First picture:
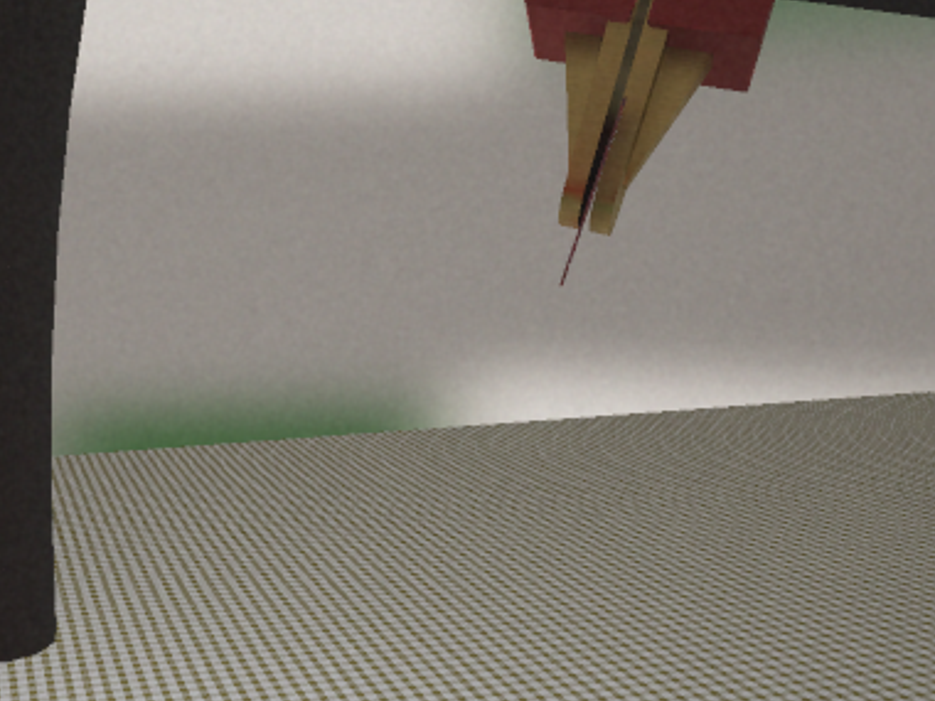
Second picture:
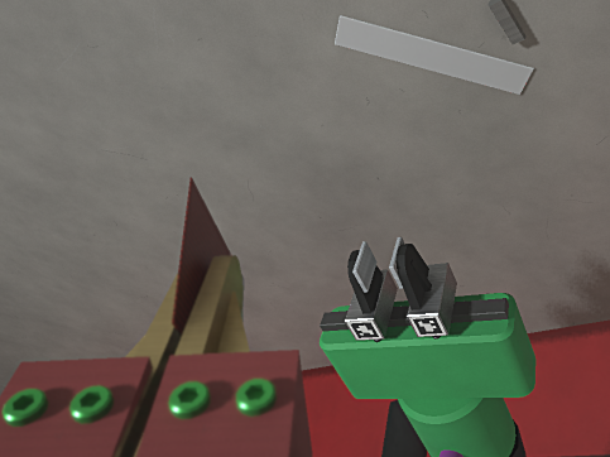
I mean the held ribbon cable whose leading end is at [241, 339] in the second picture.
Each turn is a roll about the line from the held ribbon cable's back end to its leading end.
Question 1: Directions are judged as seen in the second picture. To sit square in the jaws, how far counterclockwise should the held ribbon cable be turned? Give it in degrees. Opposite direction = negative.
-4
